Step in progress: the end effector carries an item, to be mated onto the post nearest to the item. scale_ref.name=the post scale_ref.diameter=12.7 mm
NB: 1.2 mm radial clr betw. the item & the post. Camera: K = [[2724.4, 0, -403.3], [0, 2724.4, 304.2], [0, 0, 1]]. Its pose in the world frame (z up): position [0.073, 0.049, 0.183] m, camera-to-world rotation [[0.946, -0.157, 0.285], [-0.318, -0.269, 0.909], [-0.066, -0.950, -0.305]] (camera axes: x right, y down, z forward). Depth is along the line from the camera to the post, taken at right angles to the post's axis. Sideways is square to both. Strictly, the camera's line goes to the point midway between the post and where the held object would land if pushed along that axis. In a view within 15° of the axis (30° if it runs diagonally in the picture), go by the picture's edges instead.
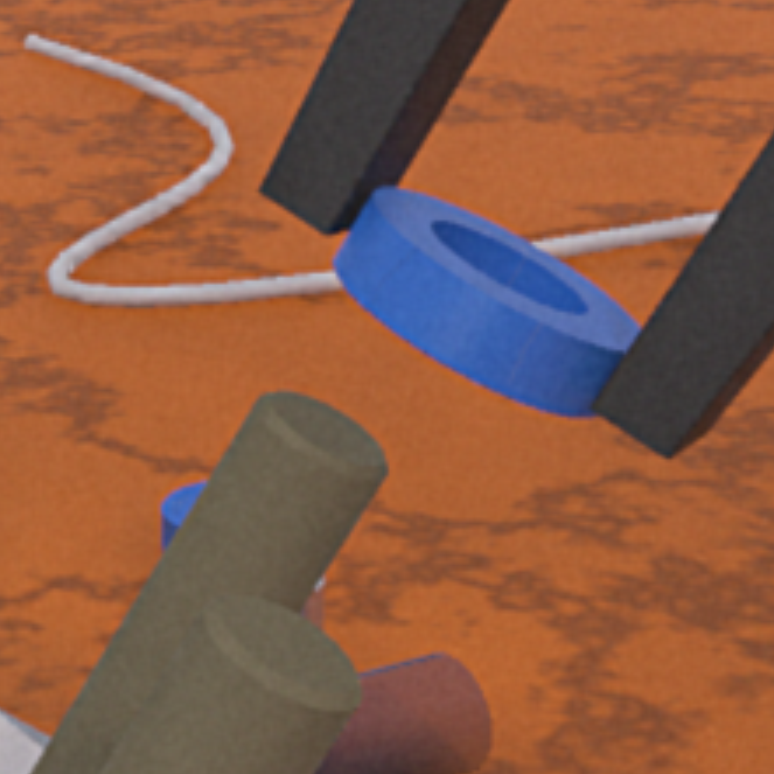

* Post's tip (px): (327, 427)
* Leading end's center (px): (465, 335)
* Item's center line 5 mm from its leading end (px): (495, 287)
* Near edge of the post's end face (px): (315, 445)
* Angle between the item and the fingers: 4°
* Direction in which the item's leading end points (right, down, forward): [-0.41, 0.83, 0.37]
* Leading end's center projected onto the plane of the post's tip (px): (409, 422)
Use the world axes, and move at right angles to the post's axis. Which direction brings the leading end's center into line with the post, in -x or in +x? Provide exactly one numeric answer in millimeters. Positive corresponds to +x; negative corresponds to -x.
-12.0
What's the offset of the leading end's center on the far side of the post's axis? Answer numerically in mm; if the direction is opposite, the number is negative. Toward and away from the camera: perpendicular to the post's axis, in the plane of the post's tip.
12.4
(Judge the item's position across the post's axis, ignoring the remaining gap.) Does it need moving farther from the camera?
No.
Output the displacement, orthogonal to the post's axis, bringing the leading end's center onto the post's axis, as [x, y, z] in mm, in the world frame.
[-12.0, -5.4, 3.5]
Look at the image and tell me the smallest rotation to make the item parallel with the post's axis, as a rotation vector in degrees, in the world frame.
[2, -2, -1]
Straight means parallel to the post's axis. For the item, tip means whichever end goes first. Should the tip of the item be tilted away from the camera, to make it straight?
Yes
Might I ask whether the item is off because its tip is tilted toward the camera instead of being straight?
Yes
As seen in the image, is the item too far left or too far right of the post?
Too far right
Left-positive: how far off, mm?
-5.7 mm
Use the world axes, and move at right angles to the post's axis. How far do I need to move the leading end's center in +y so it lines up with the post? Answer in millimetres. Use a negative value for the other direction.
-5.4
